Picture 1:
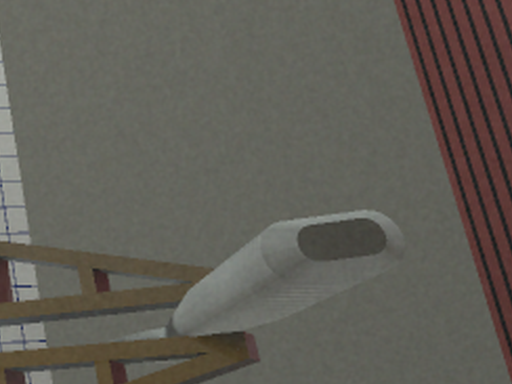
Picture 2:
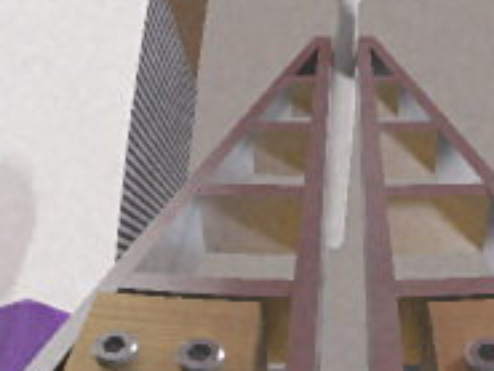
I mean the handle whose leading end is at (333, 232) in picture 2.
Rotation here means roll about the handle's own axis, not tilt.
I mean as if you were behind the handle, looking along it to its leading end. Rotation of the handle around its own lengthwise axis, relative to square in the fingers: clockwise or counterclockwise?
clockwise
